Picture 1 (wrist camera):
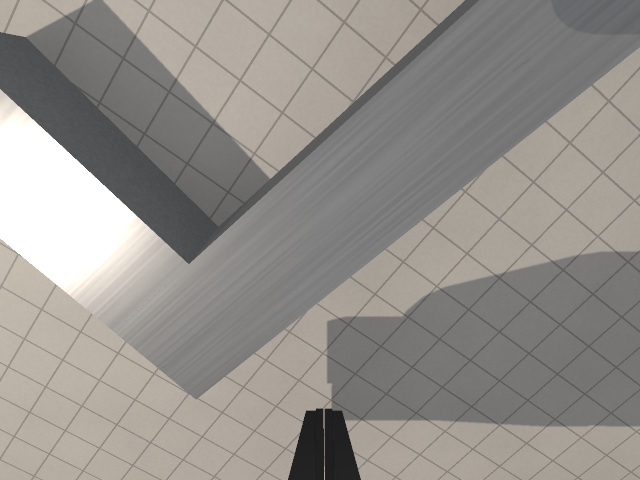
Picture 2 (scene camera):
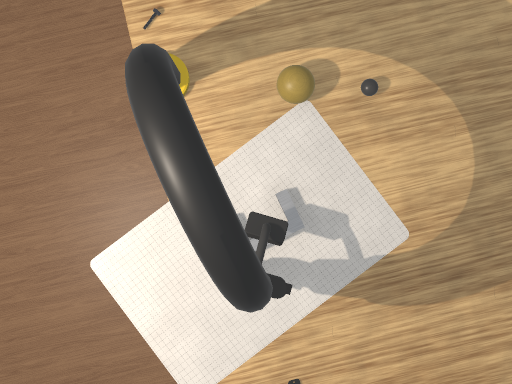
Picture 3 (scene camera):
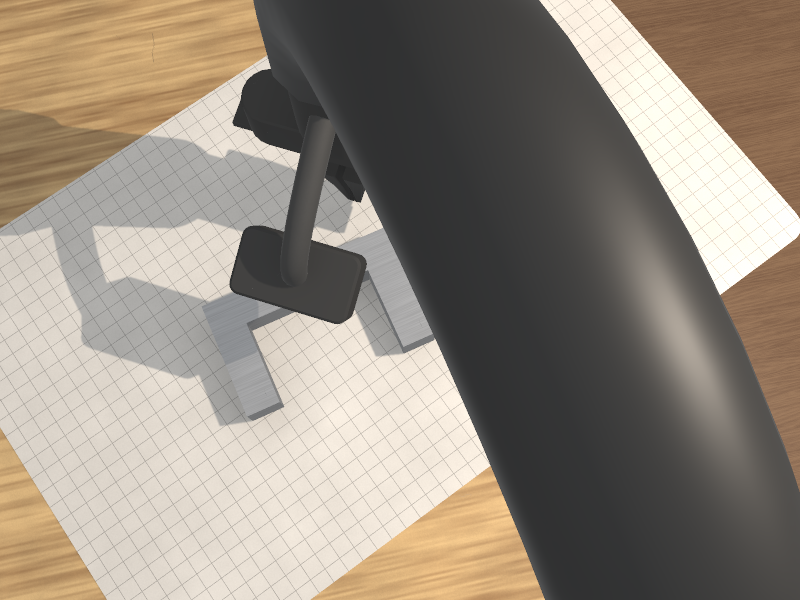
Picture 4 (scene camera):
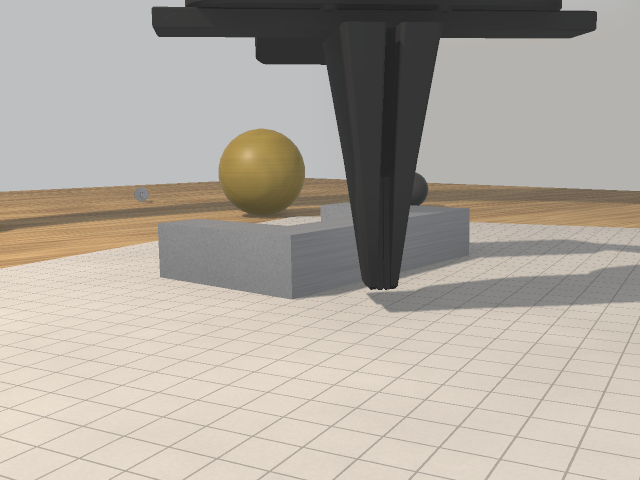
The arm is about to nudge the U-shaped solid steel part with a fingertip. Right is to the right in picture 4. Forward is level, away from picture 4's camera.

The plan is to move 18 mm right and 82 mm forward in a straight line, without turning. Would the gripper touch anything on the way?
Yes.
